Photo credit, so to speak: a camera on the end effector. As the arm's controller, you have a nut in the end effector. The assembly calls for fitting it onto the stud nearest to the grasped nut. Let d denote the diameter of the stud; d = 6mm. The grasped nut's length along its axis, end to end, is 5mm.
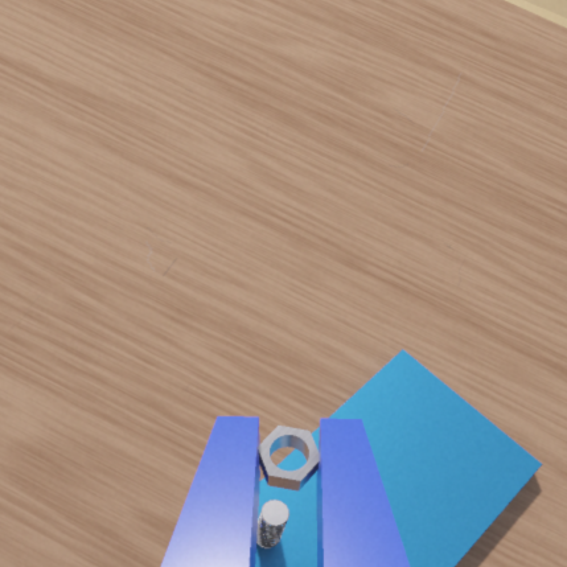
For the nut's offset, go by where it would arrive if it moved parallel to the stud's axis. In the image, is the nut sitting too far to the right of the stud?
No
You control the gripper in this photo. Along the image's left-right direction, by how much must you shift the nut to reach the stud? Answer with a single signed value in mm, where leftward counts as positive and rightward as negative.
-0.7 mm
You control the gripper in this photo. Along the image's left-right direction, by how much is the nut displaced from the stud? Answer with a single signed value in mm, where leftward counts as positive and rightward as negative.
+0.7 mm
